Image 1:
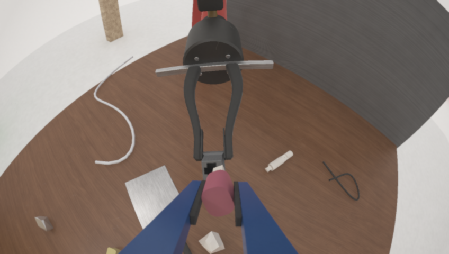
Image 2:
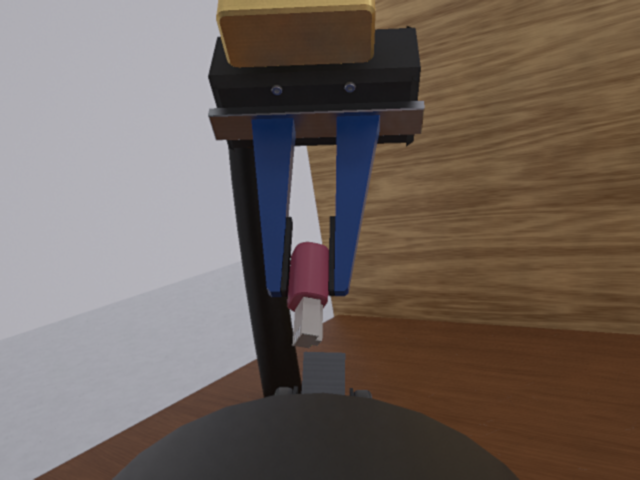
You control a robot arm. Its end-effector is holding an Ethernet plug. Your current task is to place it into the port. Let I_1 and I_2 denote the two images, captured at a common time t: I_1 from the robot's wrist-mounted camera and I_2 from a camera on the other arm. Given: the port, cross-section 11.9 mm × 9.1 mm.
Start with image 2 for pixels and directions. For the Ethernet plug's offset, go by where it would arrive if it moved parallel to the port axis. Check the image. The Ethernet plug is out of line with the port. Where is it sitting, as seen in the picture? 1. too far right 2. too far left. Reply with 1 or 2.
2
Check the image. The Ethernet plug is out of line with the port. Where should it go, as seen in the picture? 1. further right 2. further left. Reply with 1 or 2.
1
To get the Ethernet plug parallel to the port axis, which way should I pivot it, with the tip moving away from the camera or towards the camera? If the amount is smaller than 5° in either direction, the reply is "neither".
neither
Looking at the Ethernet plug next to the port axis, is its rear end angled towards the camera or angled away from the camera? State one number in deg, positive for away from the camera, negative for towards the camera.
0
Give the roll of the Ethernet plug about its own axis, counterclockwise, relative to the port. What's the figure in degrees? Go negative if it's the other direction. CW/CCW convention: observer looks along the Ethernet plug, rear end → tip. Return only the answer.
+18
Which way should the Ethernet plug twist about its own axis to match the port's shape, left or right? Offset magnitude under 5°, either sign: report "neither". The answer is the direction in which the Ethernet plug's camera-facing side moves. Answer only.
Left
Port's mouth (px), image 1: x=211, y=170
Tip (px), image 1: x=221, y=173
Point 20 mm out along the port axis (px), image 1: x=209, y=181
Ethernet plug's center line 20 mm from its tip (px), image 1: x=219, y=186
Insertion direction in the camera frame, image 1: [0.02, -0.14, 0.99]
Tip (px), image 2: x=305, y=341
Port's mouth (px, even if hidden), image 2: x=324, y=360
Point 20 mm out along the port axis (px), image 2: x=325, y=310
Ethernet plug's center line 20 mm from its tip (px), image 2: x=307, y=293
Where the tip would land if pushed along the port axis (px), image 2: x=304, y=359
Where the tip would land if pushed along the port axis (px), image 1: x=221, y=170
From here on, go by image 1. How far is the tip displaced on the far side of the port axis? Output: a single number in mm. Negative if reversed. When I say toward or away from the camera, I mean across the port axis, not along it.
-1.7
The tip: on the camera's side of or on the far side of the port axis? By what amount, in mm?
1.7 mm to the camera's side
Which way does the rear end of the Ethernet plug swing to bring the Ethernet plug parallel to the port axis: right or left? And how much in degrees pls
0°
